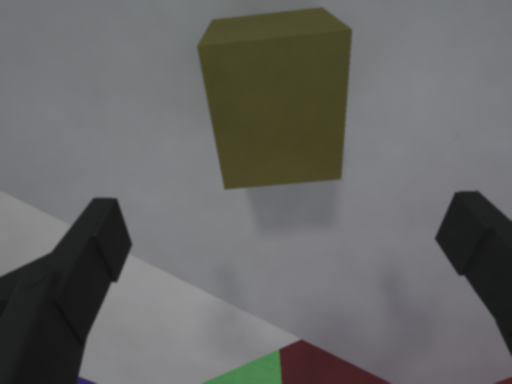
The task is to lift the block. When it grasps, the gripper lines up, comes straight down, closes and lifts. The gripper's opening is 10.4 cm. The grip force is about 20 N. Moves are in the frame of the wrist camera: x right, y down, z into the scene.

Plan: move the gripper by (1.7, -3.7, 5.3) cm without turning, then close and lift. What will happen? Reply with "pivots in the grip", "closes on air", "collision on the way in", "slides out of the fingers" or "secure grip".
secure grip

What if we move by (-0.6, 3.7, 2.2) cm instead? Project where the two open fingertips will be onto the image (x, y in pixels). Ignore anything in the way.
(134, 311) and (397, 306)

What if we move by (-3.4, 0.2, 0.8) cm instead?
(38, 226) and (334, 221)
